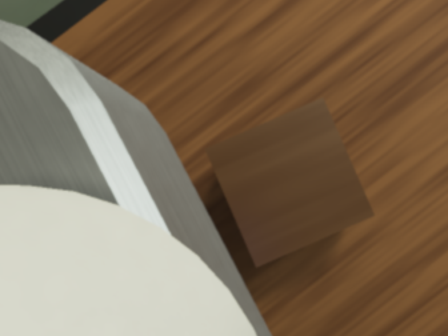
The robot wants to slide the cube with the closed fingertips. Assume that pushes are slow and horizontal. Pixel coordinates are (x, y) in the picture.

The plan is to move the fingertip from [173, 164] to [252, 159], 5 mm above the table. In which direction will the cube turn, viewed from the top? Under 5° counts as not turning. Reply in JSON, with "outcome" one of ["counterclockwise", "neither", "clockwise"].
{"outcome": "clockwise"}

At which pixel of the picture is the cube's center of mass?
[289, 183]

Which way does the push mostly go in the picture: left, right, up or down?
right
